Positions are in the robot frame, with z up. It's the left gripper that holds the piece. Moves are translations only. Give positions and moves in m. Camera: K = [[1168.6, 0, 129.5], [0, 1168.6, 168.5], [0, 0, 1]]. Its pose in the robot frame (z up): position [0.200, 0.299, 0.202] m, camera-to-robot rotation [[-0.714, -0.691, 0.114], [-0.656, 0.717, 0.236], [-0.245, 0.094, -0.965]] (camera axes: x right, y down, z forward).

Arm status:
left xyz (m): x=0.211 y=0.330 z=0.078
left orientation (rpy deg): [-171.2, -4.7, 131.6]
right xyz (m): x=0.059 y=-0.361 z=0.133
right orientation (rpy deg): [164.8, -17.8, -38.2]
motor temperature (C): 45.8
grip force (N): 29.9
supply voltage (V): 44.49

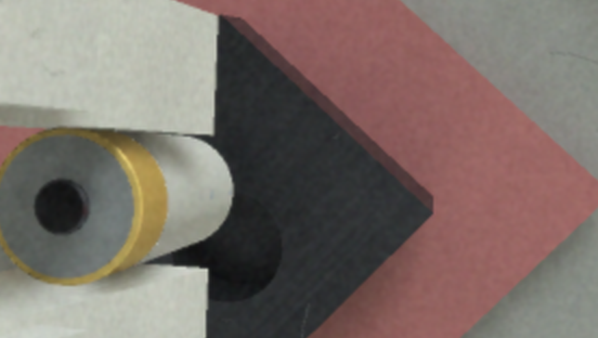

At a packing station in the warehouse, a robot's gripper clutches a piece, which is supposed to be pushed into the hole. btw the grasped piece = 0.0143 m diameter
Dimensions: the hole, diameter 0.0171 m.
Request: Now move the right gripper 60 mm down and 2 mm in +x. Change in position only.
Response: x=0.002 y=0.000 z=-0.060
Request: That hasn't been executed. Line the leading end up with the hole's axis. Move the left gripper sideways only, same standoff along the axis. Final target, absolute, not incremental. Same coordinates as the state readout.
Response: x=0.202 y=0.337 z=0.078
